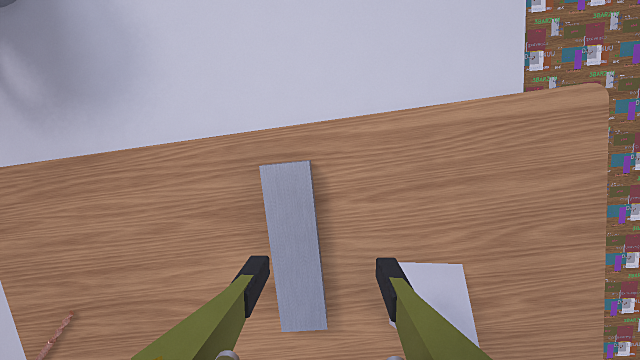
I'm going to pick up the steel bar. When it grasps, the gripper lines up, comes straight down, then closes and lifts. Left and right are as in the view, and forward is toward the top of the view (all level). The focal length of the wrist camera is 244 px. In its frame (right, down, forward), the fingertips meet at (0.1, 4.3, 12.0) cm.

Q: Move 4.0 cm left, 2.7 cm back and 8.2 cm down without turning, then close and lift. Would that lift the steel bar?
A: No.

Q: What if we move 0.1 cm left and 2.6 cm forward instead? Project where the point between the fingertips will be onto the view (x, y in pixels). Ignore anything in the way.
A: (320, 215)

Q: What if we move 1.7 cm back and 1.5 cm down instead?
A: (323, 282)

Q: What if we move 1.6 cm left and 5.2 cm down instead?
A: (302, 229)

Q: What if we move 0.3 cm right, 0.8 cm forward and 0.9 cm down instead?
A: (329, 244)

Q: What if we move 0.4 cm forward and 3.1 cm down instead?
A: (323, 235)

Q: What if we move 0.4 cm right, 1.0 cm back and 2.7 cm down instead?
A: (331, 260)

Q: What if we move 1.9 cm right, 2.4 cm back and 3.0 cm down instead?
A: (354, 279)

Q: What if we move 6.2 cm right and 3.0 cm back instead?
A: (446, 325)
